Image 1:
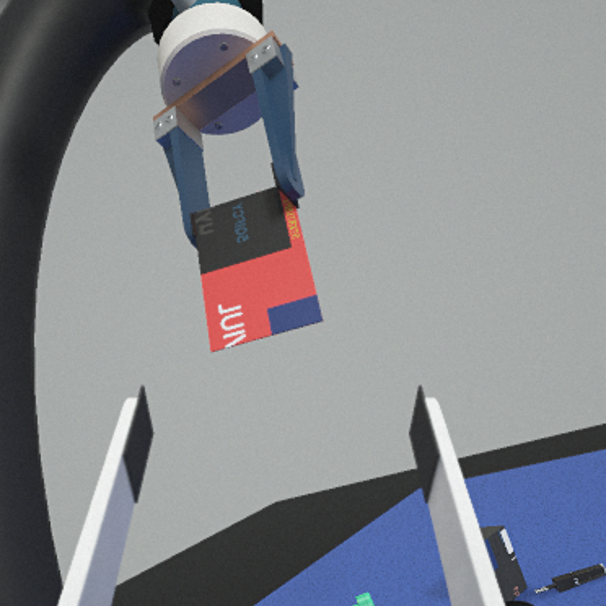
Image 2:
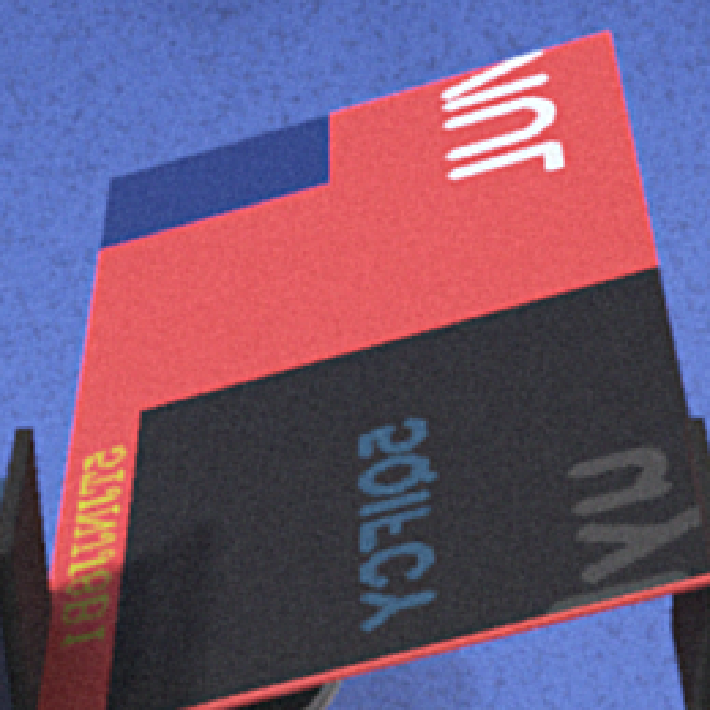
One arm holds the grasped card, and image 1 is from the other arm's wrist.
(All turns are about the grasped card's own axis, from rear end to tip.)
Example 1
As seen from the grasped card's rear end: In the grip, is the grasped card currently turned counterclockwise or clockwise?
counterclockwise
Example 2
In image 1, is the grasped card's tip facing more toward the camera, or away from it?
toward
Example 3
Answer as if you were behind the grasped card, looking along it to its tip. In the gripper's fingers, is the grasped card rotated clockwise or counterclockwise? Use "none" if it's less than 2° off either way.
counterclockwise
